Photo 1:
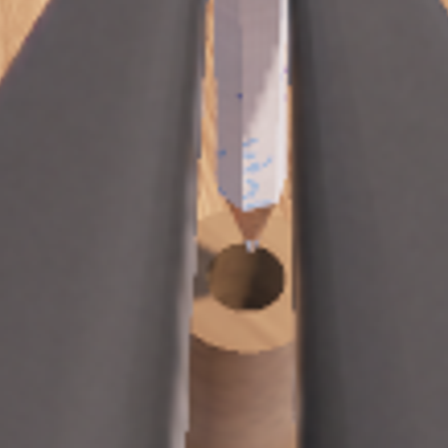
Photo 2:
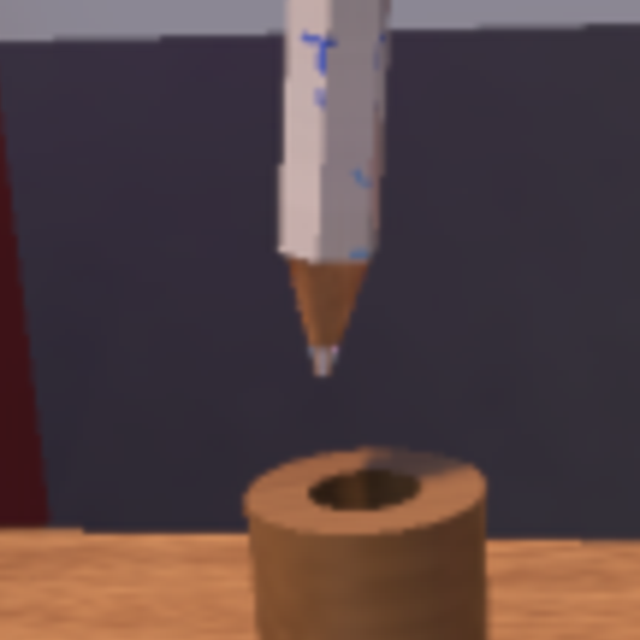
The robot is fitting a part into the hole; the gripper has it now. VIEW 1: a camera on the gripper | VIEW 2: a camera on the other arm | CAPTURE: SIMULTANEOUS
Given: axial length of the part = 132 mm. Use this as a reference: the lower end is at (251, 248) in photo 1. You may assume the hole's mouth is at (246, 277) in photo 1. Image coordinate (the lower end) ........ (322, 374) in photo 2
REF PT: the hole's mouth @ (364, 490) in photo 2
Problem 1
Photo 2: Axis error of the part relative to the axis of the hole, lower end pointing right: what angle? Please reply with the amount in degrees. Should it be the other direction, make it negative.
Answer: -6
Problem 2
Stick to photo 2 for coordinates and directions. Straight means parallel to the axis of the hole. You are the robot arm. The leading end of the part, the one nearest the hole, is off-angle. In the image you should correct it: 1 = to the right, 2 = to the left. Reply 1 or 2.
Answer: 1
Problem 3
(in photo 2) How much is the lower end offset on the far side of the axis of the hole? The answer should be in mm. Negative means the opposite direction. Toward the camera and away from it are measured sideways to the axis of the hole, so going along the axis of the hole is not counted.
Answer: +1.6
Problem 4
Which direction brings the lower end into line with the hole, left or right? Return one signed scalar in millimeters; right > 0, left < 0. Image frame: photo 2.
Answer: +3.4
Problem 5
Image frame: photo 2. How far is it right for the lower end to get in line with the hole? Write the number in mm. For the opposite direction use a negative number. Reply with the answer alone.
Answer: +3.4
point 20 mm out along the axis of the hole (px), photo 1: (252, 183)
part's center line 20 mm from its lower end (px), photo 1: (251, 138)
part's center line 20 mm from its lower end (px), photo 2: (332, 161)
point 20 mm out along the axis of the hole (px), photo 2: (354, 286)
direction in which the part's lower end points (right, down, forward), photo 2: [-0.03, 0.85, 0.52]
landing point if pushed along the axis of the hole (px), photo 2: (329, 486)
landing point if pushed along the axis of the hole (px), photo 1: (248, 300)
